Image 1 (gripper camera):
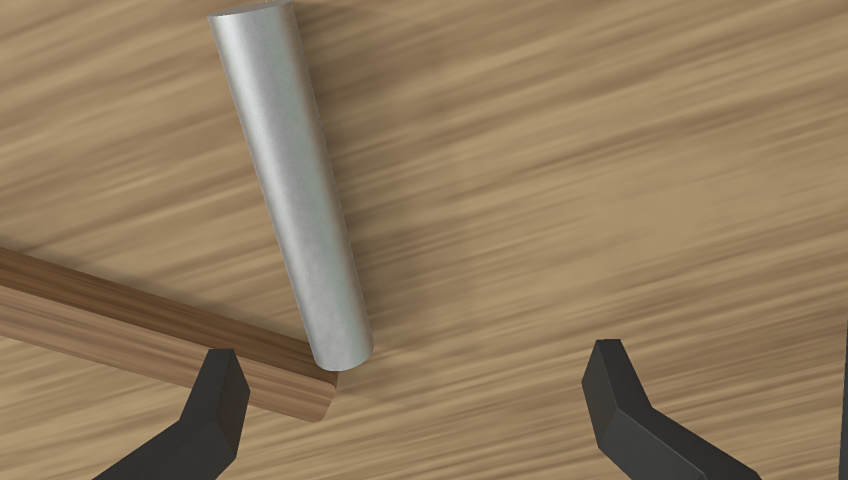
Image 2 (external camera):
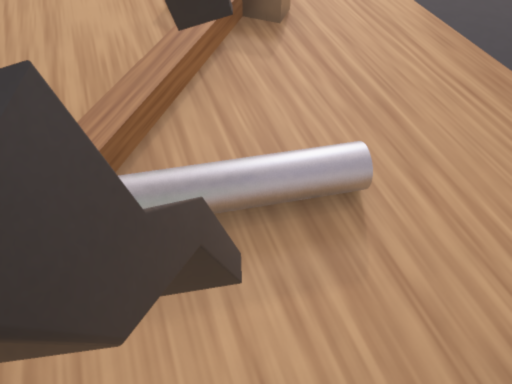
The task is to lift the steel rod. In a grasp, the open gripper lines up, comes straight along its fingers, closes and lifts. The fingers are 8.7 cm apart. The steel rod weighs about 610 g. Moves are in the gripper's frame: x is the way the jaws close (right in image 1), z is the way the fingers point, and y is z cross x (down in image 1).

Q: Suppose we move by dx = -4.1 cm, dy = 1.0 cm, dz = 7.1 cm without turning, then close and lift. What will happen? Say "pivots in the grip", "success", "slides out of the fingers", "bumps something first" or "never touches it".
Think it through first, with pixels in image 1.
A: Open fingertips: [171, 214] and [419, 209]
Their height above the table: 2.6 cm
Way in: clear.
The fingers overlap it by 0.3 cm from their tips.
They meet a corner or a slope.
That's too steep for friction to hold.
Answer: slides out of the fingers

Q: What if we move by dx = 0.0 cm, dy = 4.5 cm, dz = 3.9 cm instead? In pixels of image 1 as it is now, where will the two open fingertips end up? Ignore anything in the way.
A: [293, 345] and [537, 339]

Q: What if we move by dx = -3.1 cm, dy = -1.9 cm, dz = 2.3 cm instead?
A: [122, 253] and [462, 245]
